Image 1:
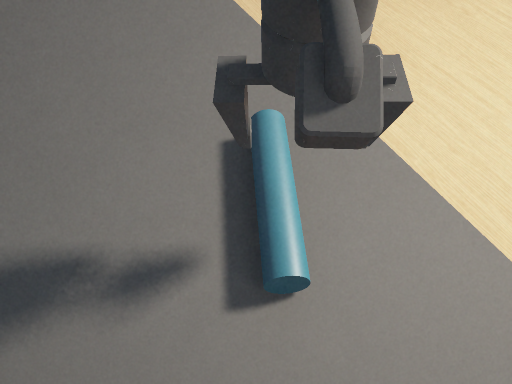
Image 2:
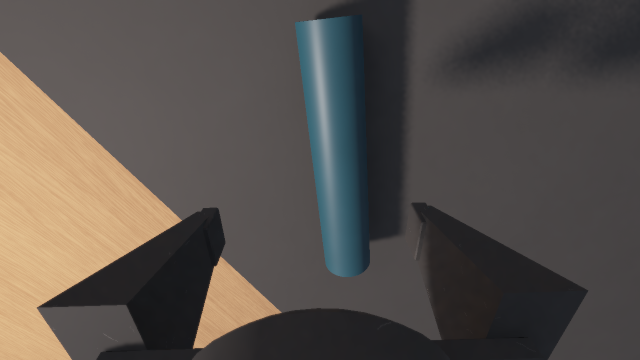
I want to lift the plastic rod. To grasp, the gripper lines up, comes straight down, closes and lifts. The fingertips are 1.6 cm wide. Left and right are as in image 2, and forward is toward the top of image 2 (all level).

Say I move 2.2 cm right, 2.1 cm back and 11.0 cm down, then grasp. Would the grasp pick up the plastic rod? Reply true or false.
true

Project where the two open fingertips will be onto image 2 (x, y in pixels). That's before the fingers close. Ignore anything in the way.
[290, 160] and [390, 158]
